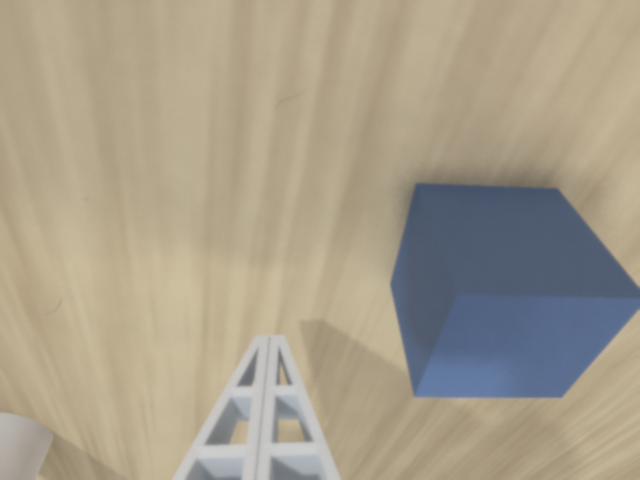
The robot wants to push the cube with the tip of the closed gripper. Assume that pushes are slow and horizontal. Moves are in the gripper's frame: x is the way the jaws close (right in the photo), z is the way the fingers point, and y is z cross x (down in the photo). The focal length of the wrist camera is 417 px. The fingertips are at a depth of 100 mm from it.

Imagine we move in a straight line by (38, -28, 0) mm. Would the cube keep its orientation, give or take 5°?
No

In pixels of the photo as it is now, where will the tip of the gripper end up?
(454, 250)

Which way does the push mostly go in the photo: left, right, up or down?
right

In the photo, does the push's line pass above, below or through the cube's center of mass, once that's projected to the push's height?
Above it
